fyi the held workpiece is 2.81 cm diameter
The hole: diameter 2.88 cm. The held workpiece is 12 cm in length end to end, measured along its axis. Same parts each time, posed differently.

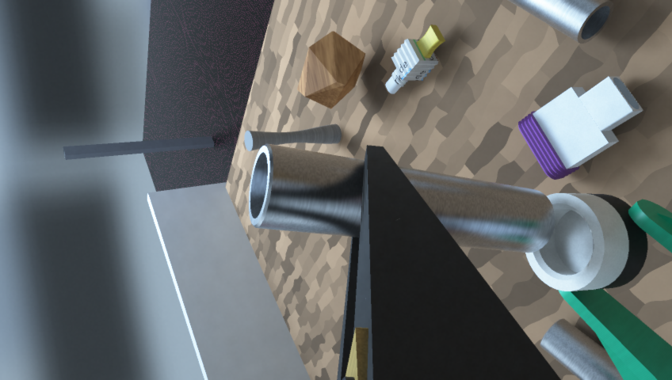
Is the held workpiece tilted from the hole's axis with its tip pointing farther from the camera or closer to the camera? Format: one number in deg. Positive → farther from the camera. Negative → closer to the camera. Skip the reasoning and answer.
+5
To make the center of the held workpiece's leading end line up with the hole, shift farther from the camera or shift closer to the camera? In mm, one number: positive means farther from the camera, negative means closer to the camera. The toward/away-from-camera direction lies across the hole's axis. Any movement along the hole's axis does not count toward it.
-6.9
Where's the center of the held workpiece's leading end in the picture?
(527, 220)
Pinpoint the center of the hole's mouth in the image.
(559, 241)
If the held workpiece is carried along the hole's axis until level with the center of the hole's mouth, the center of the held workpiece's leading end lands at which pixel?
(545, 220)

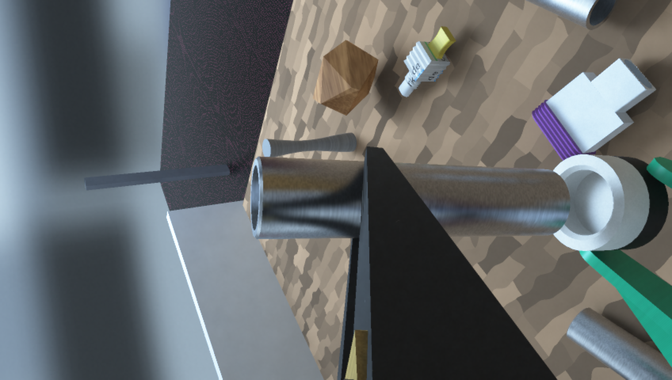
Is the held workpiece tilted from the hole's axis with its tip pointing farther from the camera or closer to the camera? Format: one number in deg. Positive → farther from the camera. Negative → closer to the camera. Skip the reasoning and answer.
0
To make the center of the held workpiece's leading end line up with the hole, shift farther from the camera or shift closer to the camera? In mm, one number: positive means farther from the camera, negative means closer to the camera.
-0.1
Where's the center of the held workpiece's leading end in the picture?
(543, 202)
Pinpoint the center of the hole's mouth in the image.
(579, 202)
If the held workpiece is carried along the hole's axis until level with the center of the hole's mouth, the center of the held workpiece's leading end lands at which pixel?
(579, 202)

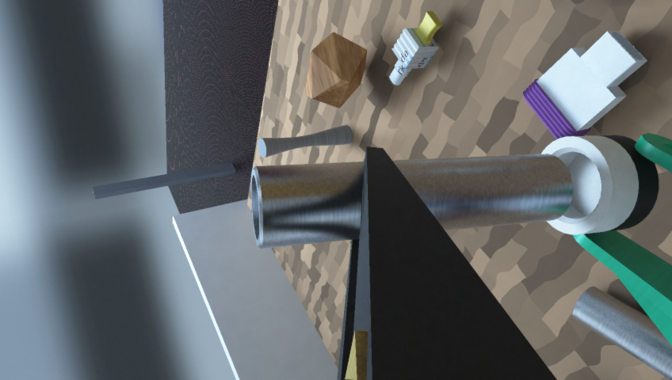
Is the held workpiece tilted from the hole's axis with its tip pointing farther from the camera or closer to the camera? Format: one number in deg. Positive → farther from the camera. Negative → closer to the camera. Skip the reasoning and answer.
0
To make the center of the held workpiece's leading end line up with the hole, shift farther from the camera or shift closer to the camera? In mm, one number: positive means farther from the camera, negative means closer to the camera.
0.0
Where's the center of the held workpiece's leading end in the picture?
(545, 187)
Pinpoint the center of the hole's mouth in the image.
(568, 185)
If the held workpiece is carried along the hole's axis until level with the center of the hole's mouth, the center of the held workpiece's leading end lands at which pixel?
(568, 185)

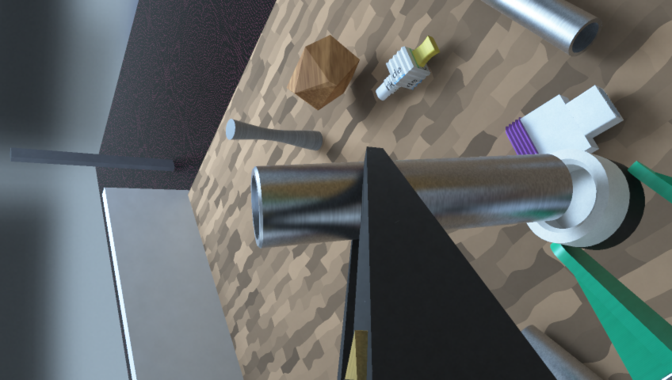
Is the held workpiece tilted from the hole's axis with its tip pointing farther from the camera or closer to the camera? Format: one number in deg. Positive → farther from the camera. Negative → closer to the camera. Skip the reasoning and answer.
-5
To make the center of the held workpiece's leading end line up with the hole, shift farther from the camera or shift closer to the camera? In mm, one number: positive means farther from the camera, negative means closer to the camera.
+2.2
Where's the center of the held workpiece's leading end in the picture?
(545, 187)
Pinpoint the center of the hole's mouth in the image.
(561, 195)
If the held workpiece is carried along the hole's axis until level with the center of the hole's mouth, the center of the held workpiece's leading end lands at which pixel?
(566, 192)

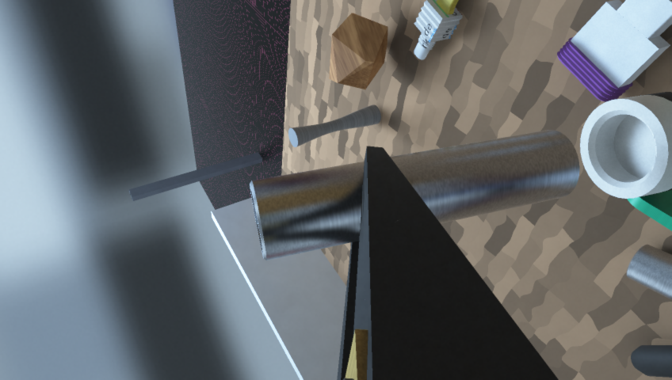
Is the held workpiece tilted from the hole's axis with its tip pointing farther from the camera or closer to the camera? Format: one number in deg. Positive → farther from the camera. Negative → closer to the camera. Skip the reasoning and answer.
0
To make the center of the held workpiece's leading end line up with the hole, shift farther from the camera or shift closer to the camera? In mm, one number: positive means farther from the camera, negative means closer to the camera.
-1.8
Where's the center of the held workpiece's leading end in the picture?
(552, 164)
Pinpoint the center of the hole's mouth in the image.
(619, 149)
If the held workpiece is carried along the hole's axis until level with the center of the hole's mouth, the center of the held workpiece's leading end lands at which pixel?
(616, 152)

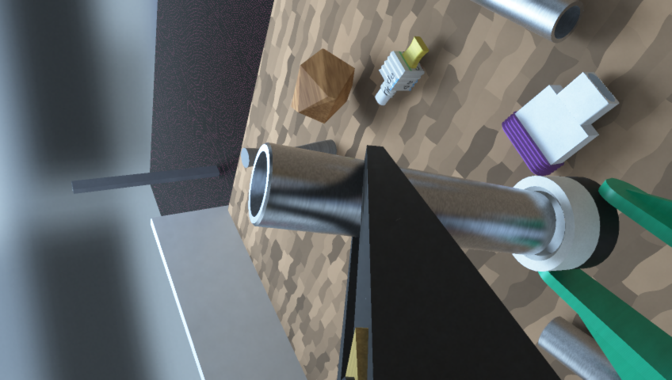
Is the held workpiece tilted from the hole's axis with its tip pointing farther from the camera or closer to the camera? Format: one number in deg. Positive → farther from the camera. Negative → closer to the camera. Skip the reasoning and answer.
+5
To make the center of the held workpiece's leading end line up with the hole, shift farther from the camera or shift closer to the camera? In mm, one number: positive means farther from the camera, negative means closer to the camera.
0.0
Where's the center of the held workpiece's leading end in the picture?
(528, 223)
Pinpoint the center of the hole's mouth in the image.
(534, 223)
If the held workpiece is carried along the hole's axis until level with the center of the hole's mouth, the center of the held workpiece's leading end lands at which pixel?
(534, 222)

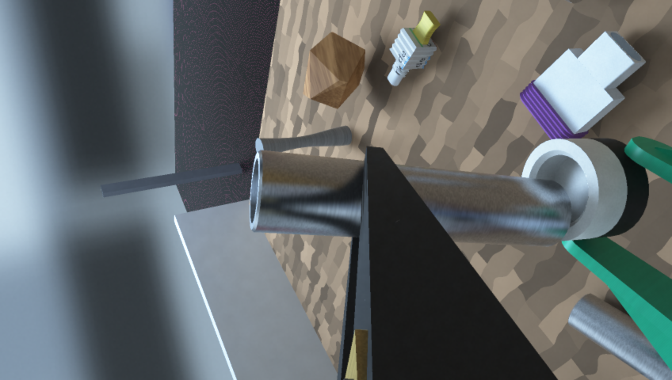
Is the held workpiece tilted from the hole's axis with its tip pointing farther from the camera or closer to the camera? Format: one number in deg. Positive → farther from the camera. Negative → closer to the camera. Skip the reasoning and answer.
+2
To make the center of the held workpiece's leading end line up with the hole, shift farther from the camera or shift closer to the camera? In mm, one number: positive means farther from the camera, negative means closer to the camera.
-4.7
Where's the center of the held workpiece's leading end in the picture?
(544, 213)
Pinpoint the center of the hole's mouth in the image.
(555, 190)
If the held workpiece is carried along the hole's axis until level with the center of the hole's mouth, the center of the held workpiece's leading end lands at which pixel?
(549, 212)

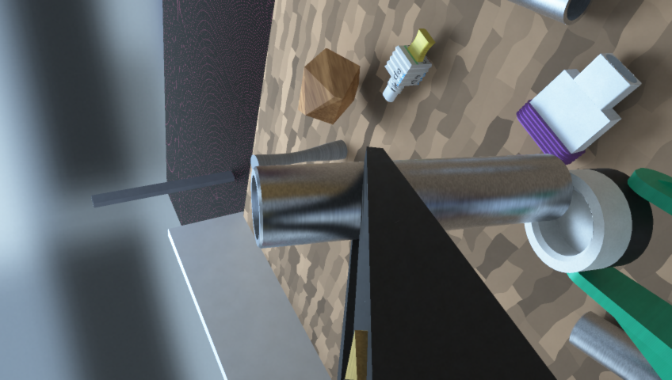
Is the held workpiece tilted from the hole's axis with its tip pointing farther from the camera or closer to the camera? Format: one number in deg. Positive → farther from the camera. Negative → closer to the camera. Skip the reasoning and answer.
0
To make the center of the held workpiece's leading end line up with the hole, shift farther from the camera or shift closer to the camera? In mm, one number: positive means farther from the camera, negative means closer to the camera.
-3.1
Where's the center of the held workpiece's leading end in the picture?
(545, 187)
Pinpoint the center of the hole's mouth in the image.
(559, 221)
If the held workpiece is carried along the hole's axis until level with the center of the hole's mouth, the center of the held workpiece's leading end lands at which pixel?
(549, 186)
